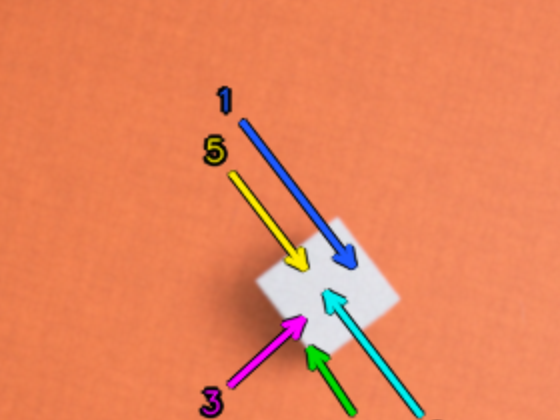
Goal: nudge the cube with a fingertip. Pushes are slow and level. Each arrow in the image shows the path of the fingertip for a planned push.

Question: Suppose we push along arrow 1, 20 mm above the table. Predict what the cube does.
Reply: It slides, and turns clockwise by about 45° (seen from above).
